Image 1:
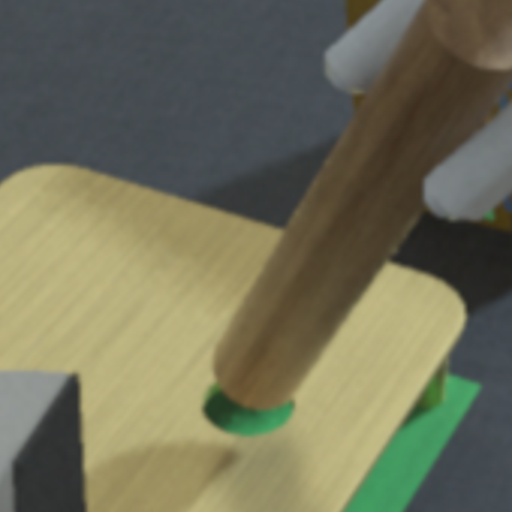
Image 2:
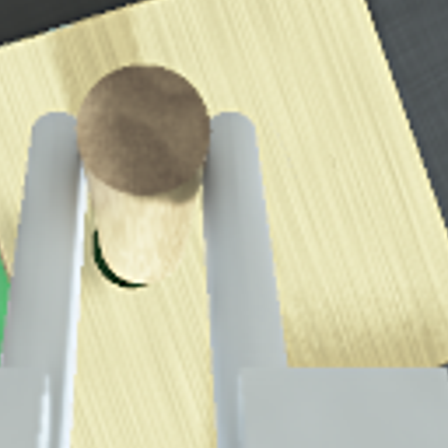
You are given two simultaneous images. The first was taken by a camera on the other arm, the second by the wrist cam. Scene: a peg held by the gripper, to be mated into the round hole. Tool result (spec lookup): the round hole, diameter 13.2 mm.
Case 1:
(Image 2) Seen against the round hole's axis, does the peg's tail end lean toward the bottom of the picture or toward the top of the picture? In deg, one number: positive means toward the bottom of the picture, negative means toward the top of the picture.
-7
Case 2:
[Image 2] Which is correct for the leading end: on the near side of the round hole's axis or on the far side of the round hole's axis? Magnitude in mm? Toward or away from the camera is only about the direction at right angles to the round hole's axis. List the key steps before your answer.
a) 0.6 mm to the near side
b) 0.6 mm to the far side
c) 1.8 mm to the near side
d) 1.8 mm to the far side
Image 2: leading end at (143,240), round hole at (130,245)
Image 1: leading end at (257,366), round hole at (248,404)
Let g be the gap along the axis, d the offset away from image 2's camera, and s the offset downward in image 2
s ≈ -0.4 mm
In image 2 it looks 2.0 mm out along the axis: 0.45 g + 0.89 d = 2.0
In image 1 it looks 5.1 mm out along the axis: 0.75 g + 0.4 d + 0.53 s = 5.1
Solving: g = 8.1 mm, d = -1.8 mm
Final answer: c
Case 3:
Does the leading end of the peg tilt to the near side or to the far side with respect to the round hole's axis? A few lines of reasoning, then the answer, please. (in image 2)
Leading end at (143,240)
50 mm back along its center line: (143,186)
If it were straight, that would be at (331,206)
The difference has a component of 157.3 px to the near side
At about 7.22 px/mm, that's 157.3 / 7.22 = 21.8 mm
Its tail end leans asin(21.8 / 50) = 26° that way, so its leading end points to the far side
Final answer: Far side
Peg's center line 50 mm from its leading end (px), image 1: (378,179)
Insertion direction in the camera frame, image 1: [-0.07, 0.83, 0.56]
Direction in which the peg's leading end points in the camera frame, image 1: [-0.35, 0.53, 0.77]
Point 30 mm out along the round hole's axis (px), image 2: (227,228)
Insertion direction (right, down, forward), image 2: [-0.45, 0.16, 0.88]
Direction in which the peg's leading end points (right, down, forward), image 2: [0.00, 0.22, 0.98]
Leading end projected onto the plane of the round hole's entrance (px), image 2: (119,245)
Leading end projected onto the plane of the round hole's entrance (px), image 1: (256,411)
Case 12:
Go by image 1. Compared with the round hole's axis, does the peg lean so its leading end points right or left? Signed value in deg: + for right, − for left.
-16
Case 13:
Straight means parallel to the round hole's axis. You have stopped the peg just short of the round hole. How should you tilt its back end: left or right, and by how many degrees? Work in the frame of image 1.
Left, 16°
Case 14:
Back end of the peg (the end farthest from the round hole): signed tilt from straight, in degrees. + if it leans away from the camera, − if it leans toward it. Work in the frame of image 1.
-22°
